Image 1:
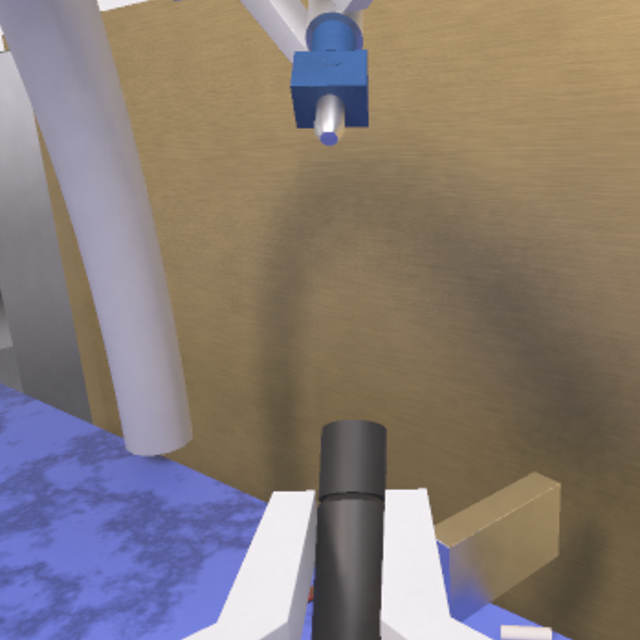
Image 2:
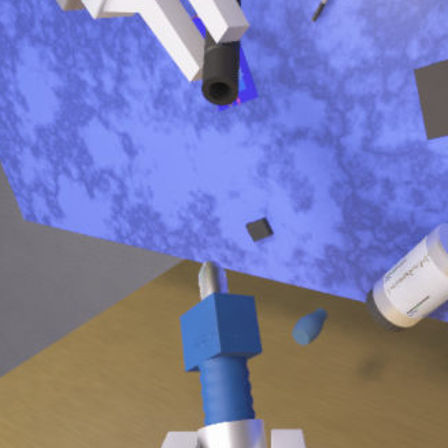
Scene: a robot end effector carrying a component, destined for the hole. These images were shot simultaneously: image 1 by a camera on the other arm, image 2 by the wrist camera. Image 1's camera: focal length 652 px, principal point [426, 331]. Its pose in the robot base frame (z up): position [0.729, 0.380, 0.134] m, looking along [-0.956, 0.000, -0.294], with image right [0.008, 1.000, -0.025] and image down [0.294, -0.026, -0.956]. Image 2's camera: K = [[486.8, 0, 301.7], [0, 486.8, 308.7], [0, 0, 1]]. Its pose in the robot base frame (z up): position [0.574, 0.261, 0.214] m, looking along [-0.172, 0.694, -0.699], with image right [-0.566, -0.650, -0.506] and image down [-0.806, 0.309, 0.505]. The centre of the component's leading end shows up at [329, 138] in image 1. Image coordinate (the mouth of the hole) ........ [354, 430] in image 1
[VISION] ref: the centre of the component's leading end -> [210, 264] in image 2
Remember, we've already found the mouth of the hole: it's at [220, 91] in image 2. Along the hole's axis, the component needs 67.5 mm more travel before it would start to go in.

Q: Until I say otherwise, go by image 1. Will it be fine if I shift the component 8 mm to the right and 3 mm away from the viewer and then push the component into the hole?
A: No. Tilt the component's tail end 10° toward the viewer, pivoting on its tip. Then make that move, and slide it straight in.

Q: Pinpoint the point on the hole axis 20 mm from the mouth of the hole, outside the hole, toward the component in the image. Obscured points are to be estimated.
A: [356, 333]

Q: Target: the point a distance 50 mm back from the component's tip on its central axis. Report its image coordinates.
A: [335, 22]

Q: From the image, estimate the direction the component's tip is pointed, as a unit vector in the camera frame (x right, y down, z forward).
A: [0.05, 0.81, -0.59]

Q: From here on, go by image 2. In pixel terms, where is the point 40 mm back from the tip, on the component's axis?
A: [230, 420]

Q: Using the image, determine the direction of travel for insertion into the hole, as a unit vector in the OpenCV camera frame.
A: [-0.03, -0.92, 0.38]

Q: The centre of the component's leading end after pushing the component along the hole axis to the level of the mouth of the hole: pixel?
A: [220, 70]

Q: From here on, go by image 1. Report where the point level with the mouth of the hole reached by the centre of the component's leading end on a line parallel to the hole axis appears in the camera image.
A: [312, 423]

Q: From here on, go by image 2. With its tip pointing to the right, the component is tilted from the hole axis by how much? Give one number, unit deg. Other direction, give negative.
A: -9

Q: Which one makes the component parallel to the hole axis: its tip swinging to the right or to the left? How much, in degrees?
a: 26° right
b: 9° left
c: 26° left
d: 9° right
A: d
